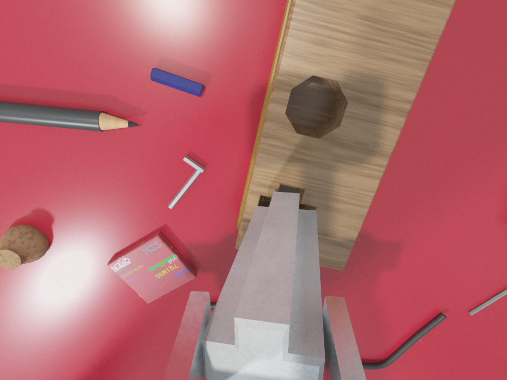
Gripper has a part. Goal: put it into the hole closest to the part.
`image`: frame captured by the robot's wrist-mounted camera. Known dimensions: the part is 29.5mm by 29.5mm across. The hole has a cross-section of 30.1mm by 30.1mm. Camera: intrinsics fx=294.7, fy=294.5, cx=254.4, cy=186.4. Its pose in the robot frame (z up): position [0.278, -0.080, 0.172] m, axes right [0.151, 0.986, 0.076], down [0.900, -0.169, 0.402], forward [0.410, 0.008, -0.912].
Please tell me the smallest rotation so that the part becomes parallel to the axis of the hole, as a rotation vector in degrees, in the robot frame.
[-7, 4, 0]
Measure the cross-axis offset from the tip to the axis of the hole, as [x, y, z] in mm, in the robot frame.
[1.3, 0.3, 0.1]
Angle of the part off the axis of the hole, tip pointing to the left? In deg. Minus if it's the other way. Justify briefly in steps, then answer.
Tip at [285, 218]
50 mm back along its center line: [275, 280]
If it were straight, that would be at [294, 287]
The difference has a component of 18.5 px to the left
At about 2.86 px/mm, that's 18.5 / 2.86 = 6.5 mm
Its rear end leans asin(6.5 / 50) = 7° that way, so its tip points to the right
Answer: -7
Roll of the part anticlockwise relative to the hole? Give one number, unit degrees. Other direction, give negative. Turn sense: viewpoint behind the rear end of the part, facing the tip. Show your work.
Across its tip, its midline runs from [259, 216] to [312, 220]
Matched to the hole, that would run from [259, 211] to [311, 226]
So it's rolled about 12° anticlockwise
Answer: 12
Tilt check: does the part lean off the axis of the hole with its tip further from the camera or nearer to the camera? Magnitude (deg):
further, 4°
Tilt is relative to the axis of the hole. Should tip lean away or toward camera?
toward
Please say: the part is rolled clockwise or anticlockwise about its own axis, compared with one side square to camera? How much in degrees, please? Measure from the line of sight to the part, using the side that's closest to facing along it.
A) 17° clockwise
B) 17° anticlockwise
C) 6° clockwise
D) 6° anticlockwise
D
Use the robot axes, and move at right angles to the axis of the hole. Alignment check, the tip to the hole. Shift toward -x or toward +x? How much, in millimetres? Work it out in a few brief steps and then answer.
Move to the right ≈ 0.3 mm, along [-0.01, 0.99, 0.10]
Move further from the camera ≈ 1.3 mm, along [1.00, 0.01, 0.04]
x: 0.3 × -0.01 + 1.3 × 1.0 = 1.3 mm
Answer: +x, 1.3 mm
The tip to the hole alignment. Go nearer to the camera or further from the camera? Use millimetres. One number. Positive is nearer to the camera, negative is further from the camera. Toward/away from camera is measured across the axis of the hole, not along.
-1.3
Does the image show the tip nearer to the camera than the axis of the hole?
yes
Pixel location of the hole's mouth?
[285, 212]
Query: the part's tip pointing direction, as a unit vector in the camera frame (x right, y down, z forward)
[0.17, -0.33, 0.93]
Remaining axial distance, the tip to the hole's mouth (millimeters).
9.1 mm
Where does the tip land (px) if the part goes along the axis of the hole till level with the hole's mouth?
[284, 210]
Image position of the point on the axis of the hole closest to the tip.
[286, 220]
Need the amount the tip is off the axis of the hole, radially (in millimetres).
1.3 mm
